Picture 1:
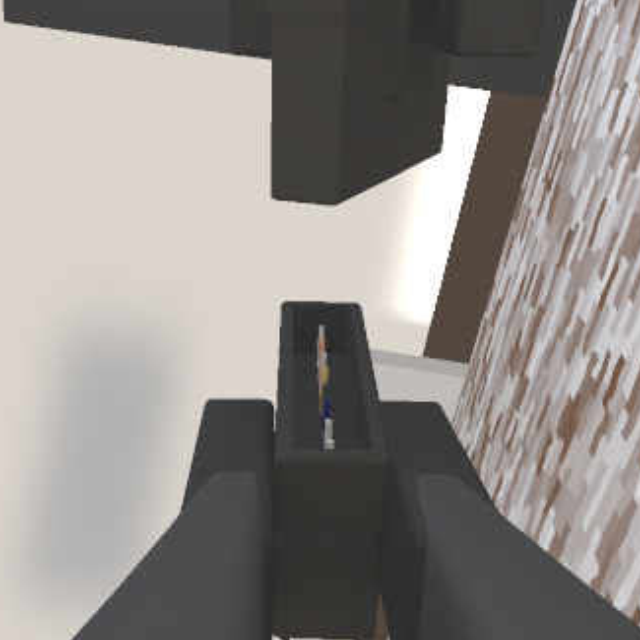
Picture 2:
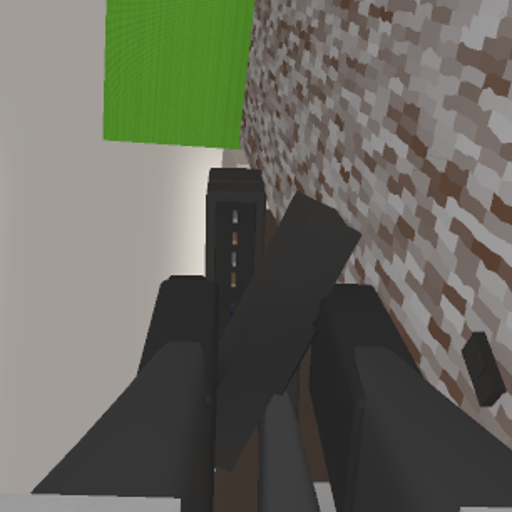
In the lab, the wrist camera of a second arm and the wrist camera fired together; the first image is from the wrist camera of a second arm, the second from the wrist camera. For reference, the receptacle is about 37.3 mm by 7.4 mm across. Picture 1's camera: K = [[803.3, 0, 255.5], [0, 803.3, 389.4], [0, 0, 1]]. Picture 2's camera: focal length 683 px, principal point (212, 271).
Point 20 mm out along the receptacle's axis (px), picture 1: (333, 188)
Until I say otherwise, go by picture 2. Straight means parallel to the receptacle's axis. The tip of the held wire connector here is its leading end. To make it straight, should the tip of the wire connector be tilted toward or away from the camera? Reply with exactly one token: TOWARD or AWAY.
TOWARD
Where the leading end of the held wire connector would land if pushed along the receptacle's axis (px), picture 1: (358, 339)
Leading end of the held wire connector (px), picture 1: (369, 173)
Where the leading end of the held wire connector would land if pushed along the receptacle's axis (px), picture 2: (256, 261)
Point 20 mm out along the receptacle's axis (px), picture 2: (234, 345)
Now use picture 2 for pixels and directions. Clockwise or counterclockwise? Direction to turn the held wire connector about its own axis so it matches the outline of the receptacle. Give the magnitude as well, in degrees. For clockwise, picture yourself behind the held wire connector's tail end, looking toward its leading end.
Counterclockwise, 24°
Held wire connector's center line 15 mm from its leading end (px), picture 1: (378, 24)
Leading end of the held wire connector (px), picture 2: (261, 303)
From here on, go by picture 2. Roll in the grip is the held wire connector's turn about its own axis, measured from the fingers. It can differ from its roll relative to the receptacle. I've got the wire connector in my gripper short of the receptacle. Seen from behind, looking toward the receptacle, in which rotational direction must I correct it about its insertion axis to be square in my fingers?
Counter-clockwise
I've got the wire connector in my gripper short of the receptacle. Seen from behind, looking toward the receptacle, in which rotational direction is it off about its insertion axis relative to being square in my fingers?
Clockwise
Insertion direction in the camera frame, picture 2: [0.02, -0.34, 0.94]
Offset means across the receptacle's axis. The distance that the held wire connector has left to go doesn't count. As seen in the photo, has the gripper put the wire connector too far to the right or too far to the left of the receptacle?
It has put it too far to the right.
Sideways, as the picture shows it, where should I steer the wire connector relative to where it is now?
Further left
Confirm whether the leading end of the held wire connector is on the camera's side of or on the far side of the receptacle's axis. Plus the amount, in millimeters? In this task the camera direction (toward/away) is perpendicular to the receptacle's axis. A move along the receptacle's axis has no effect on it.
Camera's side, 7.0 mm
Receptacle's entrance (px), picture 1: (325, 364)
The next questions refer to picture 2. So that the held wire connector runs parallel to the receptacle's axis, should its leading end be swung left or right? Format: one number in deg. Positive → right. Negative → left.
0
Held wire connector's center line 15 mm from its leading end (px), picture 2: (267, 340)
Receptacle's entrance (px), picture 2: (233, 298)
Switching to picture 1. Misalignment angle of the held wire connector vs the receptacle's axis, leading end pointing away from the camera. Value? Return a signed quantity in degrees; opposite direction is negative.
-2
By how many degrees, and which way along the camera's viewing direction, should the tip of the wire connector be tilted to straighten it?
2° away from the camera
